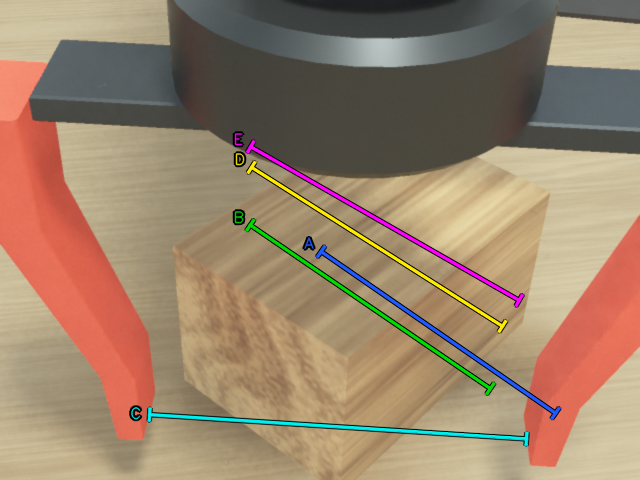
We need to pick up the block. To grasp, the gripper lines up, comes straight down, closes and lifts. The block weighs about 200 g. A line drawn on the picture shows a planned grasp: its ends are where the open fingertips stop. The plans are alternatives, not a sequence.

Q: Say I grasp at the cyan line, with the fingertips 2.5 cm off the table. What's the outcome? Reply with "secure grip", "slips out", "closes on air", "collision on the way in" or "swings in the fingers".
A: slips out

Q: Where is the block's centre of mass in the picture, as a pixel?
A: (364, 287)

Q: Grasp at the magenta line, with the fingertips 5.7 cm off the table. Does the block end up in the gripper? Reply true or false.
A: false
